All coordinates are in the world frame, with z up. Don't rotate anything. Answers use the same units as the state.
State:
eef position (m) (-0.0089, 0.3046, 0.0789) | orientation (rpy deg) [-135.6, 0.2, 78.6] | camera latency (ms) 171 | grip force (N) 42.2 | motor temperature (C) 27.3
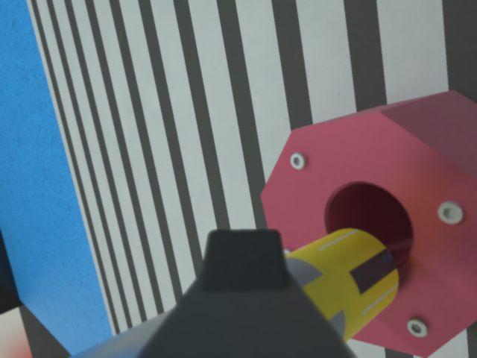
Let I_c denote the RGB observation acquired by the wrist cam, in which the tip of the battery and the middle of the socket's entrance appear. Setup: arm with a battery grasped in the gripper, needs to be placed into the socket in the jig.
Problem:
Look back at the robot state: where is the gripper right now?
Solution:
(-0.0089, 0.3046, 0.0789)
